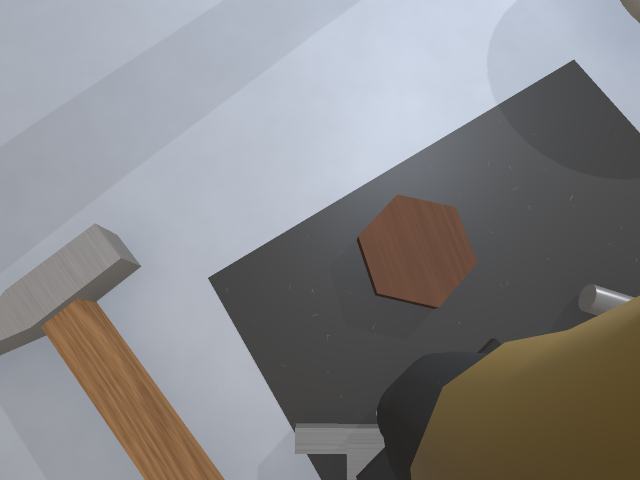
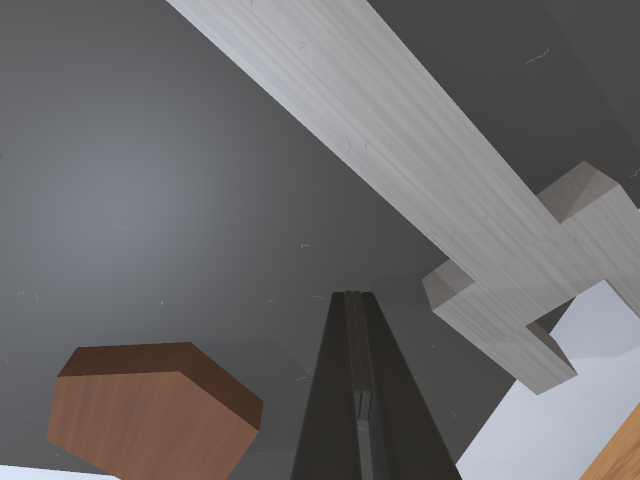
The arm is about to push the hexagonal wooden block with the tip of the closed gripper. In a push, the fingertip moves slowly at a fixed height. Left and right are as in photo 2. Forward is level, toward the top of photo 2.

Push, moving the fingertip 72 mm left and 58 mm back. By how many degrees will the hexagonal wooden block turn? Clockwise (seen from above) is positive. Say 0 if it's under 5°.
0
